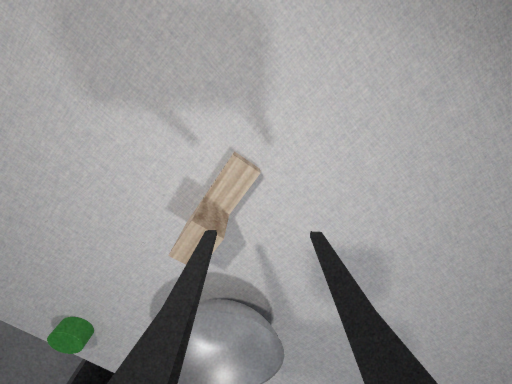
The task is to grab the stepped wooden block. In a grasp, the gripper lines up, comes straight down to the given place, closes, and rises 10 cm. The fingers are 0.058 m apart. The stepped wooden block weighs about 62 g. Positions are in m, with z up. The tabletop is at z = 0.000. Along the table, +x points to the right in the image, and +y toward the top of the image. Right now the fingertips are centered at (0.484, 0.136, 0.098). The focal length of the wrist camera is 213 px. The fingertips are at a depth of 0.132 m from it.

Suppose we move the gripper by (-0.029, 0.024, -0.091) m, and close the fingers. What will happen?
A finger catches its edge, and pushes it aside.
